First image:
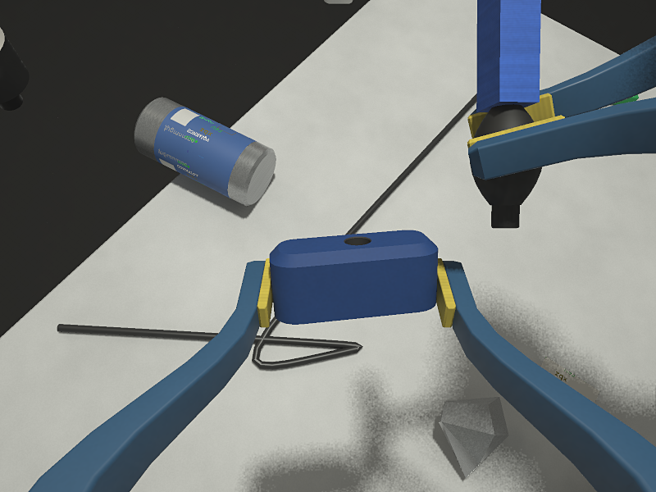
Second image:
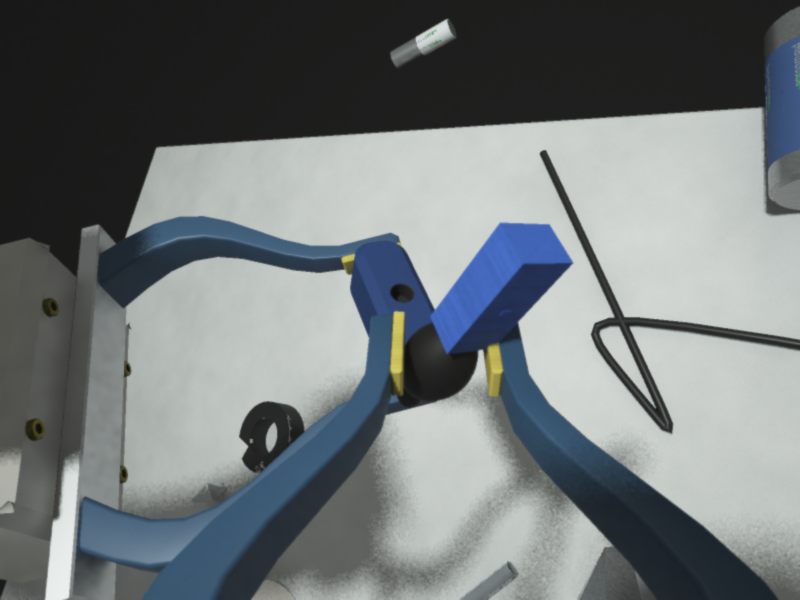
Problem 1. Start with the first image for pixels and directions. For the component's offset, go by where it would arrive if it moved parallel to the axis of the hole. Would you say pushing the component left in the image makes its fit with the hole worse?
No
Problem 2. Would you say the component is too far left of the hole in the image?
No
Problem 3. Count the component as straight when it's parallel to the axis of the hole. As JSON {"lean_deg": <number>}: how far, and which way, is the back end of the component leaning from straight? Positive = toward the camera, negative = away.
{"lean_deg": -14}
